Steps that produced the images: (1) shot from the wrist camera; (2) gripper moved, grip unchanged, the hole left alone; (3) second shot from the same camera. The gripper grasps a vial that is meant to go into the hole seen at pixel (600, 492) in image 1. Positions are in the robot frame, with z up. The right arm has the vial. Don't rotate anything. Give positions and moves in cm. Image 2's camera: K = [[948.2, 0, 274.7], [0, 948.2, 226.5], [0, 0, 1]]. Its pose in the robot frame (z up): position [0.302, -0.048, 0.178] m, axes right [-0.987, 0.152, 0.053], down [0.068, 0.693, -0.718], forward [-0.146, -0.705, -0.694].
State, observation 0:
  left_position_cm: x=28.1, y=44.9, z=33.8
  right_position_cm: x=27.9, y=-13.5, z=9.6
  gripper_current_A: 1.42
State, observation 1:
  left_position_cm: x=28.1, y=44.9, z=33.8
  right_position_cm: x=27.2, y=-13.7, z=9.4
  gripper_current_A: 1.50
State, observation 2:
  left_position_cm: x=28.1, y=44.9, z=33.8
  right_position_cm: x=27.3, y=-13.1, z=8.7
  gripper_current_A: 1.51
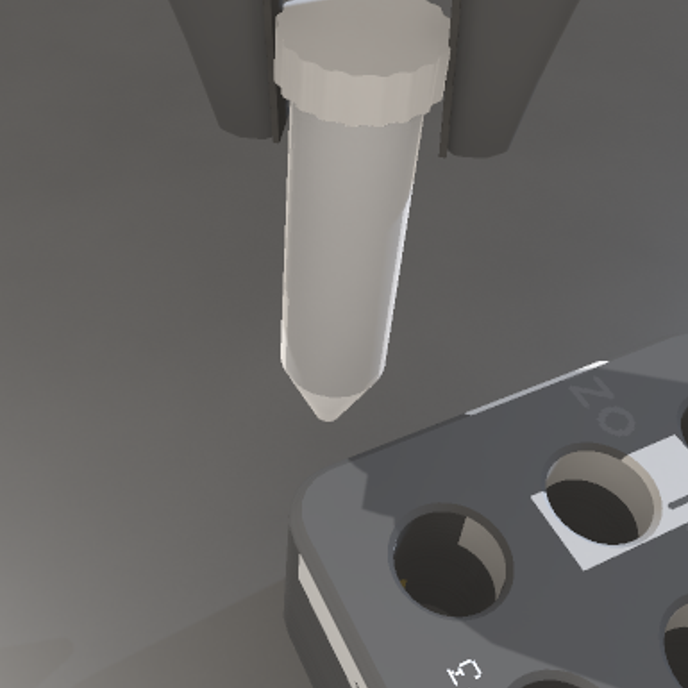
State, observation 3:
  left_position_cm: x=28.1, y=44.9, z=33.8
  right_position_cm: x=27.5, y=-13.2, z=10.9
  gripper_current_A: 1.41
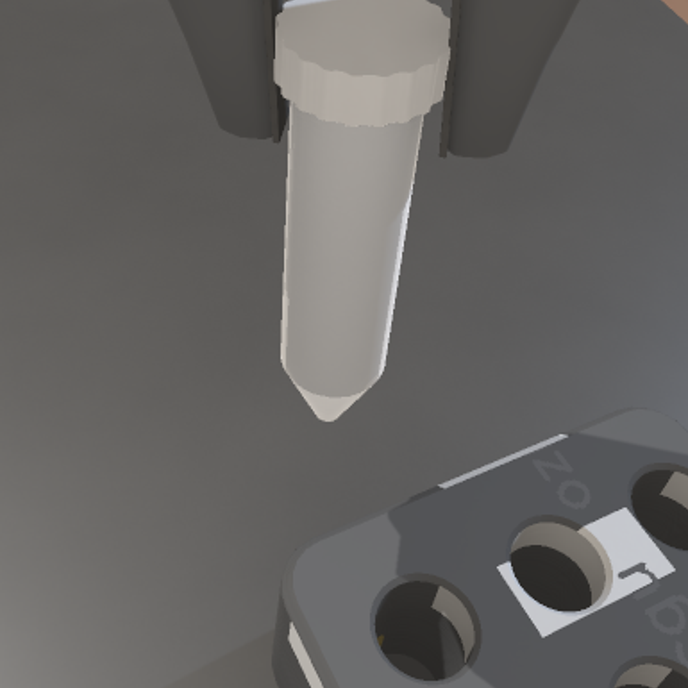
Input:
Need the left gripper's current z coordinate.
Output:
33.8

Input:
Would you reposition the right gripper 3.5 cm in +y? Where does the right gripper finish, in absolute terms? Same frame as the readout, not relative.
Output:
x=27.5, y=-9.7, z=10.9
